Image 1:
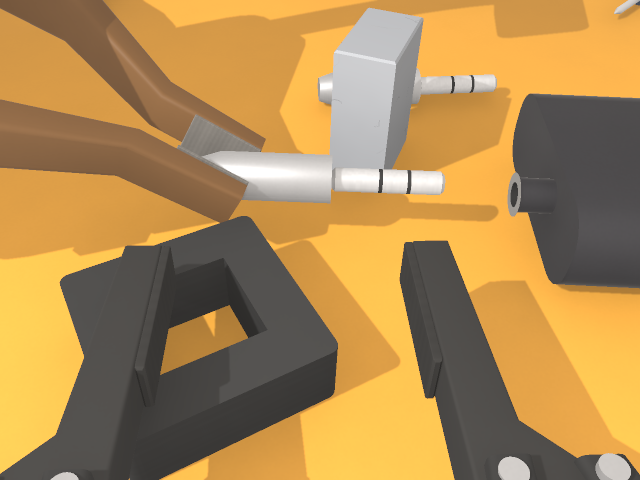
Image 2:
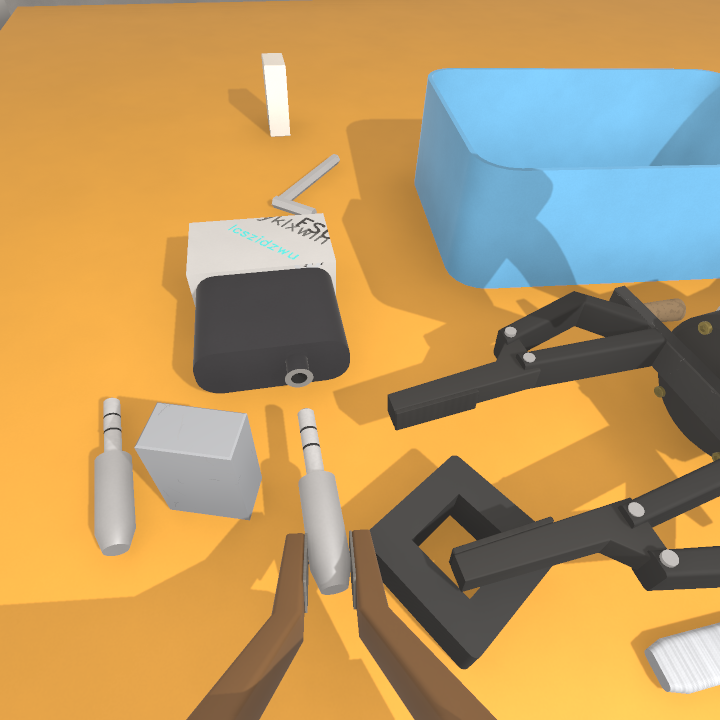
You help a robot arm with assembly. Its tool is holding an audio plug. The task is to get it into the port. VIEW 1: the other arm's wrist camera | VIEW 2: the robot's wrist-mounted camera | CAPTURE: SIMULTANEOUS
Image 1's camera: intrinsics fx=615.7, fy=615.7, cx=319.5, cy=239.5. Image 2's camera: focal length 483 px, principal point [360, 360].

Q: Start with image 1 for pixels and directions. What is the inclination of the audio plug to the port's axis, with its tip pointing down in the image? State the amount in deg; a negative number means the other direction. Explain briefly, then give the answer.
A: Tip at [443, 183]
50 mm back along its center line: [256, 176]
If it were straight, that would be at [257, 175]
The difference has a component of 1.4 px down in the image
At about 3.75 px/mm, that's 1.4 / 3.75 = 0.4 mm
Its back end leans asin(0.4 / 50) = 0° that way
Answer: 0

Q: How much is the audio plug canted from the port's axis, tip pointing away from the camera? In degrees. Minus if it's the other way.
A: 1

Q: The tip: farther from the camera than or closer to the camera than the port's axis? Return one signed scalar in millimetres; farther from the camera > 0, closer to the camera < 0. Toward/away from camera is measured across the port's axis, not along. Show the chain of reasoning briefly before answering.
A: Image 1: tip at [443, 183], port at [514, 194]
Image 2: tip at [305, 411], port at [299, 378]
Let g be the gap along the axis, d the offset away from image 1's camera, and s the offset downward in image 1
s ≈ -2.1 mm
In image 1 it looks 18.2 mm out along the axis: 0.96 g + 0.28 d = 18.2
In image 2 it looks 0.5 mm across the axis (right is positive): -0.8 d + 0.6 s = 0.5
Solving: g = 19.6 mm, d = -2.2 mm
Answer: -2.2

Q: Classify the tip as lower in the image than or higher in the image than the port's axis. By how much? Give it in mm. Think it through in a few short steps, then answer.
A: Tip at [443, 183], port at [514, 194]
Gap along the axis ≈ 19.6 mm
Pushed straight in, it lands at [517, 186]
Its miss has a component of 8.0 px up in the image
Scale that way ≈ 3.74 px/mm
Offset = 8.0 / 3.74 = 2.1 mm
Answer: 2.1 mm higher

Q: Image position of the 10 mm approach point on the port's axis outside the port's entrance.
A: [477, 192]

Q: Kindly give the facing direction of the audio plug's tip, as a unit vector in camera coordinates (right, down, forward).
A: [1.00, 0.04, -0.01]

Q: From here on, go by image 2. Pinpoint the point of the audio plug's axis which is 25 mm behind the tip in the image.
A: [314, 468]

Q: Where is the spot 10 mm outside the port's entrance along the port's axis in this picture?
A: [301, 397]

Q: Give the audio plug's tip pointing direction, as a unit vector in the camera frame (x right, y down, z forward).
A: [-0.21, -0.73, 0.65]

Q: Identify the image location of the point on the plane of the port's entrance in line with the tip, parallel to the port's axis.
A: [299, 373]
